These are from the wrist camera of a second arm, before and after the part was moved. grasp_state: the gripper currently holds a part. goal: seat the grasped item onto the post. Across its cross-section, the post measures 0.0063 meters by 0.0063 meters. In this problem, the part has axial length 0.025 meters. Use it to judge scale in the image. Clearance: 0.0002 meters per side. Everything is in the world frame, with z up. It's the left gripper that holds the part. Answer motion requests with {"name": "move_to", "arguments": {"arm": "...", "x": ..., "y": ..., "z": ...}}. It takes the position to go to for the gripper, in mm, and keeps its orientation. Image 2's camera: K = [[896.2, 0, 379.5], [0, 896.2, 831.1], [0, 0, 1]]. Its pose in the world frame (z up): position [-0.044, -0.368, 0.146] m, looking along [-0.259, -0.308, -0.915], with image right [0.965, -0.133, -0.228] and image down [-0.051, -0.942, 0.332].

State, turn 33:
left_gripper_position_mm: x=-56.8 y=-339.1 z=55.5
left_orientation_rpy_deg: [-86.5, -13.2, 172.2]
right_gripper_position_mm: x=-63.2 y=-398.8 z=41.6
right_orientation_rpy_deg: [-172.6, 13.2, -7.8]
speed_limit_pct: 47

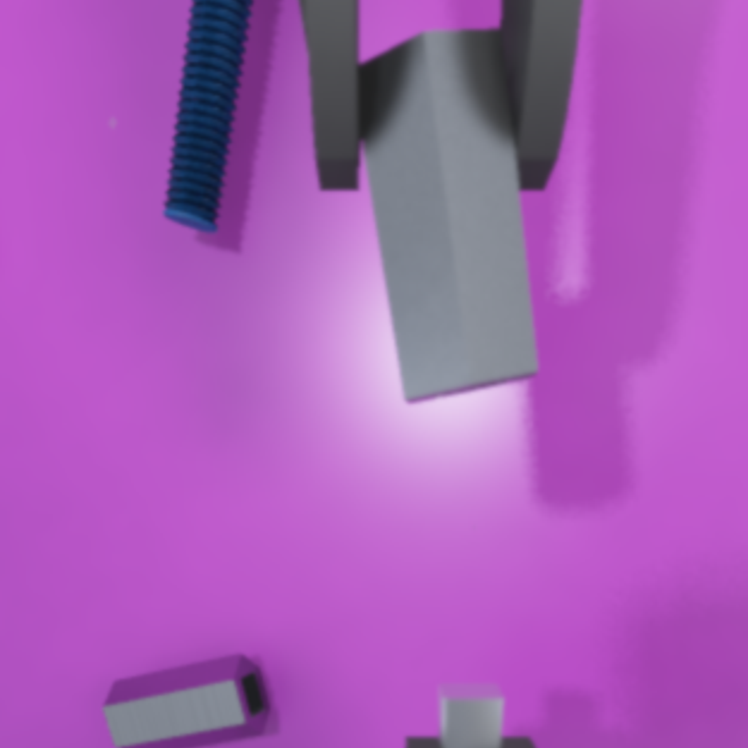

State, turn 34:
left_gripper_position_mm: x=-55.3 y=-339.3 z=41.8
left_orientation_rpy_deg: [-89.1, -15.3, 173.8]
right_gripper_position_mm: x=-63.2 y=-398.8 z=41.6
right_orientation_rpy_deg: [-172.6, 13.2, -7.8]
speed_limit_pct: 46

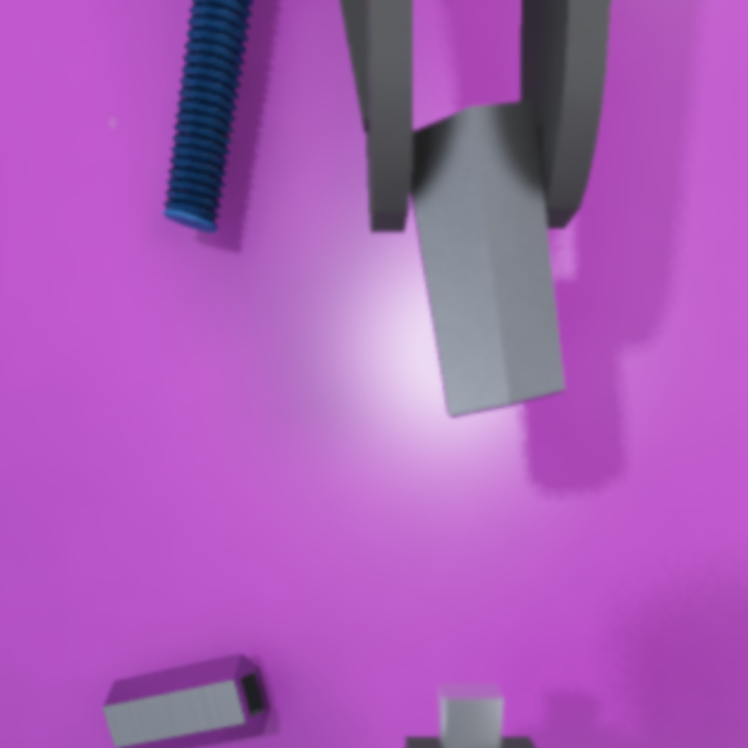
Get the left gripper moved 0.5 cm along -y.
{"name": "move_to", "arguments": {"arm": "left", "x": -55.3, "y": -344.3, "z": 41.8}}

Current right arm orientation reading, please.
[-172.6, 13.2, -7.8]

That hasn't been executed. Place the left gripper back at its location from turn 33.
{"name": "move_to", "arguments": {"arm": "left", "x": -56.8, "y": -339.1, "z": 55.5}}
